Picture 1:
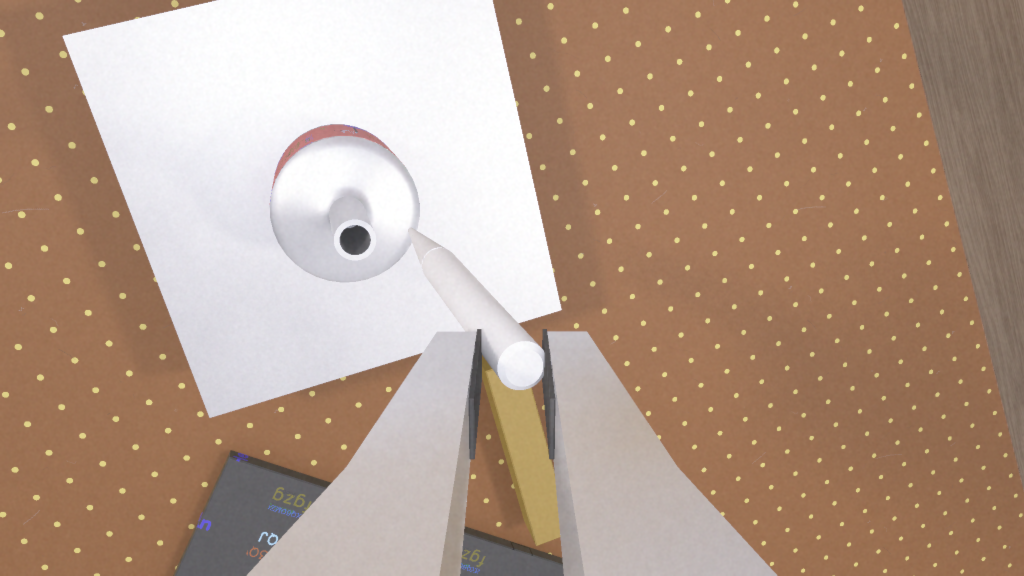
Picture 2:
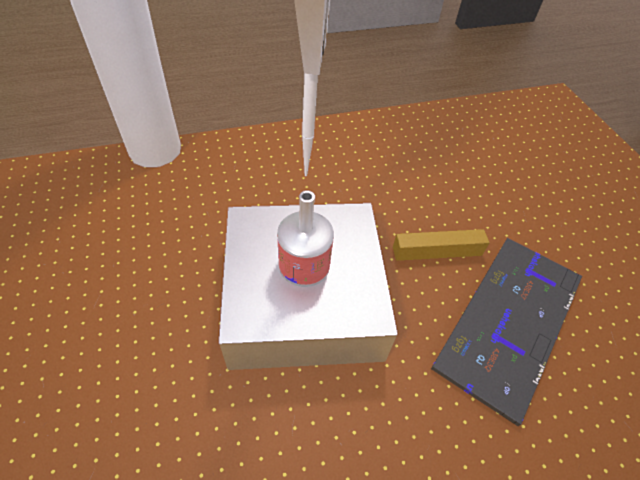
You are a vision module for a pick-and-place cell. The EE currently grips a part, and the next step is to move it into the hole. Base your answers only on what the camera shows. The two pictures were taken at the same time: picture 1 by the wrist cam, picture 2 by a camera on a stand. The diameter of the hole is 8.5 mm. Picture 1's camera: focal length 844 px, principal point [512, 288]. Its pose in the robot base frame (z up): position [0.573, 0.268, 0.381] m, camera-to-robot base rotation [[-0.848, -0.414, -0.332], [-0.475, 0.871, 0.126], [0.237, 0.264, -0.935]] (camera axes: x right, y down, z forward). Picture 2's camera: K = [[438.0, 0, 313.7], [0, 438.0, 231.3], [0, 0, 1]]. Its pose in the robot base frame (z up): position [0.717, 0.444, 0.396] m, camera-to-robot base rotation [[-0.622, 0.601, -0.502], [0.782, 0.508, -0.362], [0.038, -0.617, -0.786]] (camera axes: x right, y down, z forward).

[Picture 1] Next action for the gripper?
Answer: Tilt the part's rear end 3° left, pivoting on its tip. Move the part 14.4 mm left and 3.6 mm down in the image. Then slide it straight in.
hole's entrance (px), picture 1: [355, 240]
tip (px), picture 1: [410, 230]
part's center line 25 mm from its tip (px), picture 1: [428, 251]
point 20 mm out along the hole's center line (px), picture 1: [360, 256]
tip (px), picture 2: [305, 175]
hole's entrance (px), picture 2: [307, 196]
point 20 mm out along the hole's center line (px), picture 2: [307, 177]
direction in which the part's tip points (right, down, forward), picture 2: [-0.05, 0.65, 0.76]
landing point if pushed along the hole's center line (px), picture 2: [305, 182]
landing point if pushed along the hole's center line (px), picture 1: [407, 224]

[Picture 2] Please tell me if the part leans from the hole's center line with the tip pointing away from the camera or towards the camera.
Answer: towards

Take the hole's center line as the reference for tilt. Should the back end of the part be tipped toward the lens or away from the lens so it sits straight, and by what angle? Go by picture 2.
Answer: Toward the lens, 2°
